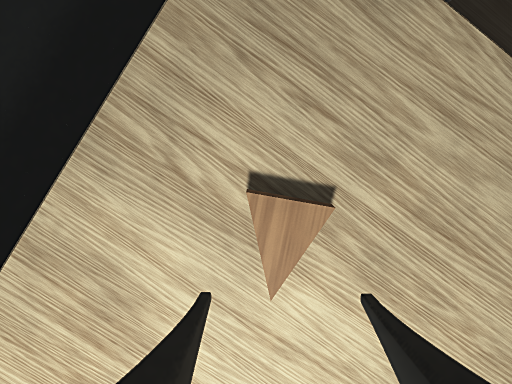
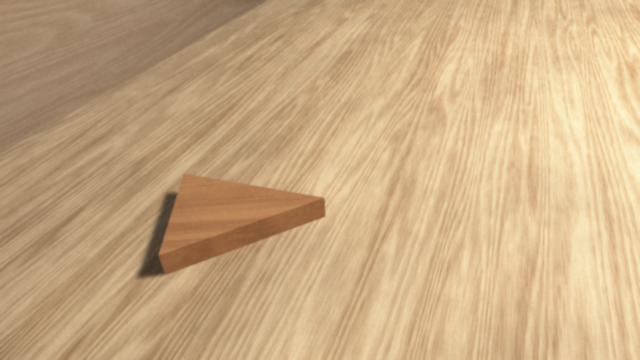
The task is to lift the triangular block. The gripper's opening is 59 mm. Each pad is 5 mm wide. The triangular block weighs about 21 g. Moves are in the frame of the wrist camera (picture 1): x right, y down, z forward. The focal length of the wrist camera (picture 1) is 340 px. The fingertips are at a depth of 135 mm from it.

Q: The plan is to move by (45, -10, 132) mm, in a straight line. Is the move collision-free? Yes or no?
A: No
